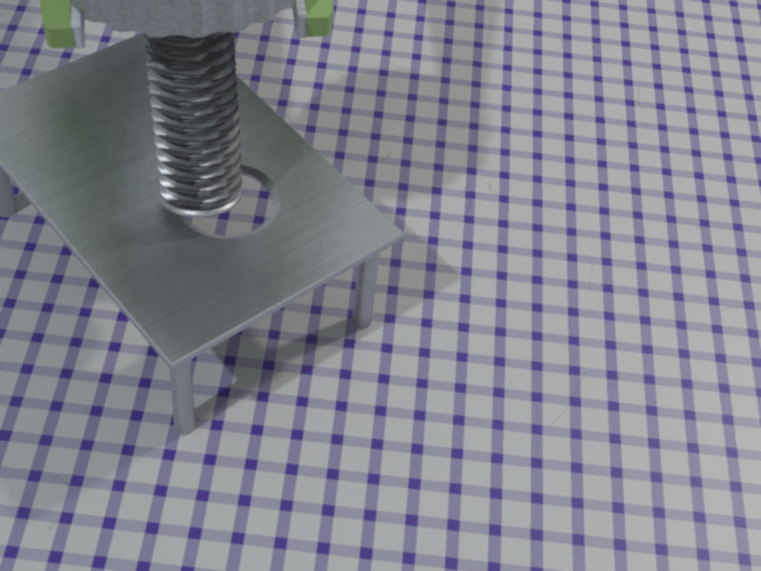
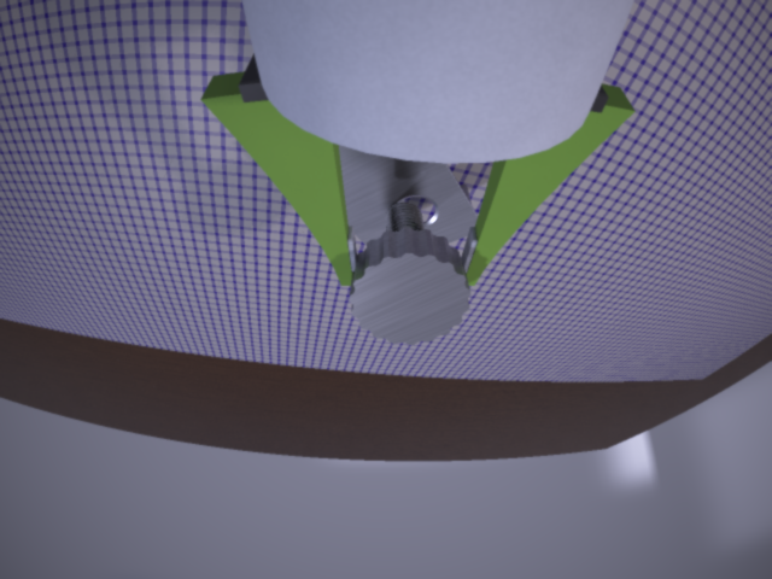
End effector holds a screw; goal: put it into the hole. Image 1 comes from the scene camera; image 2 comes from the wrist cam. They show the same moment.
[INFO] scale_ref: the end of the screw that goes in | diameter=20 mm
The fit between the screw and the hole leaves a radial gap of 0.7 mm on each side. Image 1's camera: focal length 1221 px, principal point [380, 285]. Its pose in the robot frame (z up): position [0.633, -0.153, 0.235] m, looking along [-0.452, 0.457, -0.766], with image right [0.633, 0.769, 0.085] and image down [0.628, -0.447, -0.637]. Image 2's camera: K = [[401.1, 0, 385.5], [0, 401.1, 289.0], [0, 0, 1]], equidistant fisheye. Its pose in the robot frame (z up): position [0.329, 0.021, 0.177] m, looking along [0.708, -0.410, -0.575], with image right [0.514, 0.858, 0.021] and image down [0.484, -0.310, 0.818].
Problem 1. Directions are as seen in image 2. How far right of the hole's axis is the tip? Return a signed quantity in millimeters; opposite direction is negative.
-6.4
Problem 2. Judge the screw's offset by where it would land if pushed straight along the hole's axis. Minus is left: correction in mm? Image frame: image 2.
6.4 mm
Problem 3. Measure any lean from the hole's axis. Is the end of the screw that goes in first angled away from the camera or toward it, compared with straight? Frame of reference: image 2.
away
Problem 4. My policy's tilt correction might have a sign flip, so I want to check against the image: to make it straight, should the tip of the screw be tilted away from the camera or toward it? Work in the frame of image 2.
The tip should be tilted toward the camera.
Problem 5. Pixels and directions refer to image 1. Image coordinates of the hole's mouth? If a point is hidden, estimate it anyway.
[228, 199]
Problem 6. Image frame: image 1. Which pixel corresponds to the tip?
[201, 196]
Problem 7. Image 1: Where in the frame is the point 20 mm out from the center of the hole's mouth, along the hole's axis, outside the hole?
[227, 138]
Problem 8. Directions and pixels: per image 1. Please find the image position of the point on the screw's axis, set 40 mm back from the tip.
[189, 38]
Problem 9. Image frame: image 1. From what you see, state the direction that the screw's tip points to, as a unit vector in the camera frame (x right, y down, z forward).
[-0.02, 0.82, 0.58]
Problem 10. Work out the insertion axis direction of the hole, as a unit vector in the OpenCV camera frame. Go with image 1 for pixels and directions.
[-0.08, 0.64, 0.77]
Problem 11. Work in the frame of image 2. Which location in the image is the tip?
[404, 217]
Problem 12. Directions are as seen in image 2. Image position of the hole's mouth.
[415, 212]
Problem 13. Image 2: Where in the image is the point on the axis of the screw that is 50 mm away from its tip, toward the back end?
[408, 274]
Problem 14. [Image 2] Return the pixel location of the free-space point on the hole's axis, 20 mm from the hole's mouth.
[418, 240]
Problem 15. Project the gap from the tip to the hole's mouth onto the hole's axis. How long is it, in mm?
2.5 mm
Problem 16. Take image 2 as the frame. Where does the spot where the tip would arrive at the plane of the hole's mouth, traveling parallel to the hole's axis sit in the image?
[403, 214]
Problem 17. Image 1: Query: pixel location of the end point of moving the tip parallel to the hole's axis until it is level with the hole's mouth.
[201, 204]
